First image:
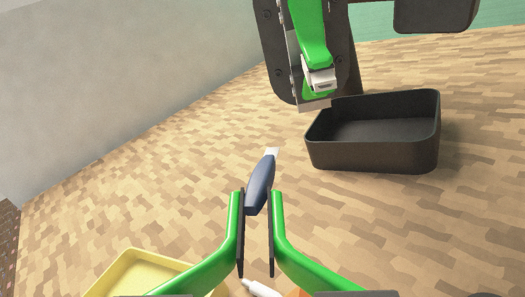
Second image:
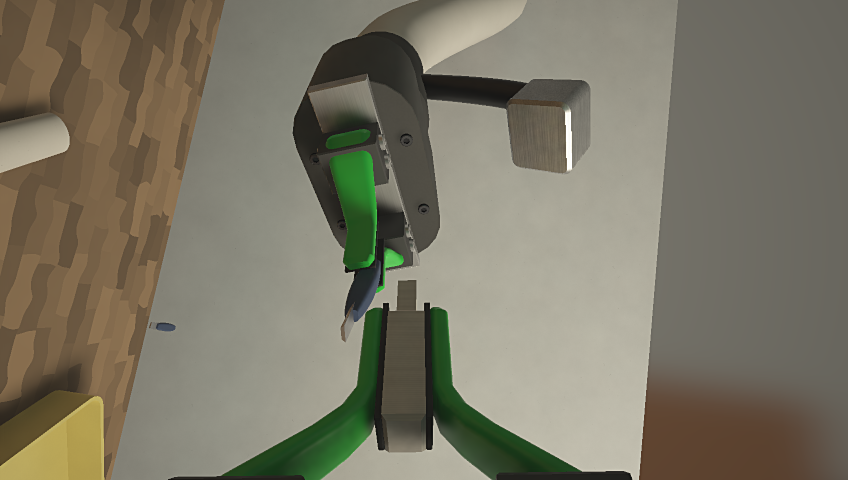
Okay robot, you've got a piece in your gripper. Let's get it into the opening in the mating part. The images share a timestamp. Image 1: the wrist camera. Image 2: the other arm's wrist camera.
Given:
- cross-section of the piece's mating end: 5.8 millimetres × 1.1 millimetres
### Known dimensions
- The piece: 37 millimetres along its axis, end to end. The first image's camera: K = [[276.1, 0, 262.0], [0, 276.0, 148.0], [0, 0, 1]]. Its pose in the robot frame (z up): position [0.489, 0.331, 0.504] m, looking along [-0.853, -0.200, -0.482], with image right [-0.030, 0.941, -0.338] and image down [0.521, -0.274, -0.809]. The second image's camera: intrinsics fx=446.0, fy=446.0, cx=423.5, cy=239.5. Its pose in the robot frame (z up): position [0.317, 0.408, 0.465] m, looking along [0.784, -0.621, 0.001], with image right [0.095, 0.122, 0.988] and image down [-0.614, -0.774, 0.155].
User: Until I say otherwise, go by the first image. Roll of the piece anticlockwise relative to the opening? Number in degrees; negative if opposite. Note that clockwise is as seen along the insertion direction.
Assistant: 0.0
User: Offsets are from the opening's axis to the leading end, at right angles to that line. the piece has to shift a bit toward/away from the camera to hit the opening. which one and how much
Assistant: toward, 16.9 mm
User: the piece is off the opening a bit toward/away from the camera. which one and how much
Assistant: away, 16.9 mm
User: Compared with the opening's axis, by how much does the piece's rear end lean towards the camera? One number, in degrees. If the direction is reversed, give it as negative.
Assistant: 8.9
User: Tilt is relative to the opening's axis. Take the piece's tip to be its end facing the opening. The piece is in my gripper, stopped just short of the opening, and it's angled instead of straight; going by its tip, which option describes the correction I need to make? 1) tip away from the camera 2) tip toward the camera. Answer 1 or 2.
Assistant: 2
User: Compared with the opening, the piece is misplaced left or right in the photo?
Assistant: Left
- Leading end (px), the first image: (273, 148)
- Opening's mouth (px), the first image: (325, 86)
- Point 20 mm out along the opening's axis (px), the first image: (337, 111)
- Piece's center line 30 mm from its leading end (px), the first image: (255, 196)
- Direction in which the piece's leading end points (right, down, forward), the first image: [0.22, -0.51, 0.83]
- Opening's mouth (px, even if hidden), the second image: (407, 294)
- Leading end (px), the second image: (343, 334)
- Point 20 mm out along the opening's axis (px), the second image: (408, 236)
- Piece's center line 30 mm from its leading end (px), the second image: (370, 275)
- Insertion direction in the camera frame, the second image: [0.01, 0.63, -0.78]
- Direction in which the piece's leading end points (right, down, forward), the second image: [-0.13, 0.45, -0.88]
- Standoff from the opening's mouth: 9.5 mm
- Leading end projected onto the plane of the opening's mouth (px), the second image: (338, 364)
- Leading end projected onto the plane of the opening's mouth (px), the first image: (272, 134)
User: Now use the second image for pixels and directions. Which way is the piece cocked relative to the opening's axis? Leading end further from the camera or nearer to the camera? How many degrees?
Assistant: Nearer, 10.6°
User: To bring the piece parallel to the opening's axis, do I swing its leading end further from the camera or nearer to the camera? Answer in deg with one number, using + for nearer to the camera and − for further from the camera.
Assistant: -10.6
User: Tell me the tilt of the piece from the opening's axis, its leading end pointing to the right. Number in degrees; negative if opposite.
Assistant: -9.9
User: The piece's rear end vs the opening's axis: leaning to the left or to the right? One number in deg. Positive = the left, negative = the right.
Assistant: -9.9
